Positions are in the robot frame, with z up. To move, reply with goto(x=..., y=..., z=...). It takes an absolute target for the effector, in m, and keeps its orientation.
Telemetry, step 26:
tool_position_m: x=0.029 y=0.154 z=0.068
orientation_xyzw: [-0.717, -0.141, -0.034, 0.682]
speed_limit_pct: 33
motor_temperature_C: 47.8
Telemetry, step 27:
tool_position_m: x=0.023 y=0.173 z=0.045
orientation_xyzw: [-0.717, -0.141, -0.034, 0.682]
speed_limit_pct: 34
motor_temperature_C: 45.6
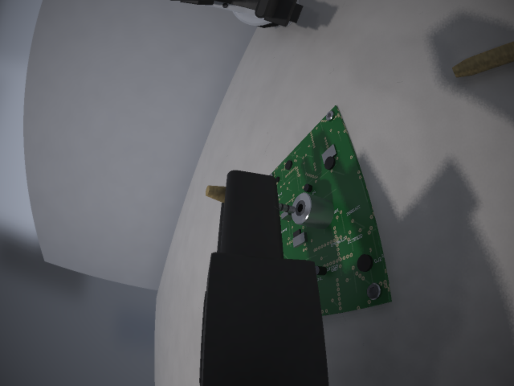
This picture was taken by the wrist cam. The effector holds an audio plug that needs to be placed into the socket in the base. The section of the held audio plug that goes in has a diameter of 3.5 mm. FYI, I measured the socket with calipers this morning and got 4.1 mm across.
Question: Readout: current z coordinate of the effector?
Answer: 0.045
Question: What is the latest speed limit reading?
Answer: 34%
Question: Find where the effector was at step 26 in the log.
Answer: x=0.029 y=0.154 z=0.068
